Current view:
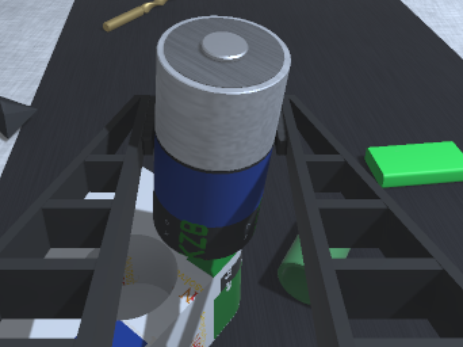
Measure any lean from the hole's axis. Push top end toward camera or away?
away

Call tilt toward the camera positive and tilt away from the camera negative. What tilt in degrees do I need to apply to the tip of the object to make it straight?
+8°

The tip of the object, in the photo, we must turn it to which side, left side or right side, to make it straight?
right

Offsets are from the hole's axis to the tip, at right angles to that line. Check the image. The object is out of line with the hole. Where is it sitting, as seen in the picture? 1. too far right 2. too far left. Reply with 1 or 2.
1

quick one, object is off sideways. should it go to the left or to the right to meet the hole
to the left

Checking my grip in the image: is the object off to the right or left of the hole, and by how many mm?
Right, 20.7 mm
